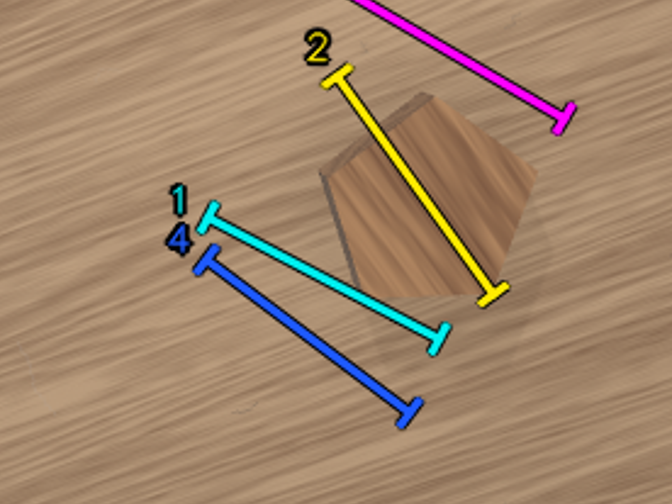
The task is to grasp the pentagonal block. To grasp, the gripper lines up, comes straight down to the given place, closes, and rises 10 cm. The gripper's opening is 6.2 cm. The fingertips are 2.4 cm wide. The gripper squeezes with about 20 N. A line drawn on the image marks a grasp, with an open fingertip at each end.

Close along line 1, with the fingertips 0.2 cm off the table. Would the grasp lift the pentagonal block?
No.
